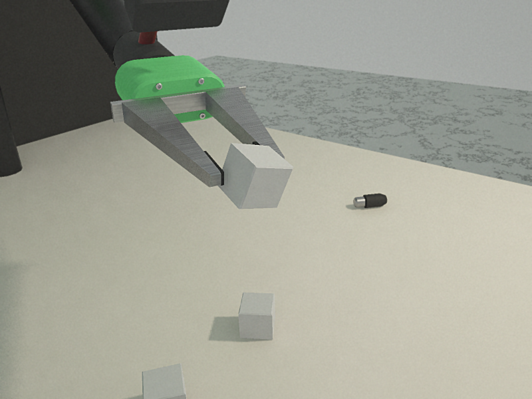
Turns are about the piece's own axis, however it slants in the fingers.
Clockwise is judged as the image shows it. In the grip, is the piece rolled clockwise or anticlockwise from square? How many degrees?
clockwise, 17.8°
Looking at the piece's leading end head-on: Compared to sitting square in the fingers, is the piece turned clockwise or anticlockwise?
clockwise
